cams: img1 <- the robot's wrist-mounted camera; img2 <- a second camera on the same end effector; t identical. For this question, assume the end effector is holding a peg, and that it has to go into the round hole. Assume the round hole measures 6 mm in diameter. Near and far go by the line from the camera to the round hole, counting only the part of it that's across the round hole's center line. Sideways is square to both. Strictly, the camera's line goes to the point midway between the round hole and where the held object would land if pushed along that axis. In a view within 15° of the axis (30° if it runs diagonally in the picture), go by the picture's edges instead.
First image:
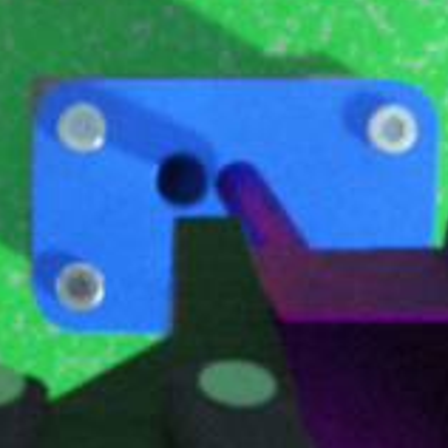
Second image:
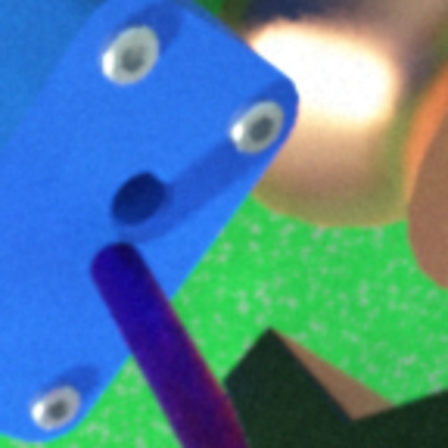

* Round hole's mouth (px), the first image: (181, 180)
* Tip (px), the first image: (238, 184)
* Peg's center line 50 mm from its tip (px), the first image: (351, 367)
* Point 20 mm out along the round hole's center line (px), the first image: (198, 190)
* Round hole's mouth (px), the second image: (141, 202)
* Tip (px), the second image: (116, 266)
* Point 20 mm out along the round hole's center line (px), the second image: (252, 312)
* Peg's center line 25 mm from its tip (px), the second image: (197, 408)
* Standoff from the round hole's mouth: 3 mm
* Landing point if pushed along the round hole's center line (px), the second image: (103, 253)
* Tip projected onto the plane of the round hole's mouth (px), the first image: (235, 182)
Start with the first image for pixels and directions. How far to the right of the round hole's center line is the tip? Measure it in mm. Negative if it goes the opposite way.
6
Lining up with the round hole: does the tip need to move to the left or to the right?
Left
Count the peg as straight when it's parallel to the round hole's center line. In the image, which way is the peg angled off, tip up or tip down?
Tip up
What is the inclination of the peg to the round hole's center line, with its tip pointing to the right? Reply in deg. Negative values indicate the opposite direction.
-3
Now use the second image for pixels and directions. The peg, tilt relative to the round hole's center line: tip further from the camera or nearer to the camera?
Further
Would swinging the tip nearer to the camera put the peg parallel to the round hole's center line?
Yes
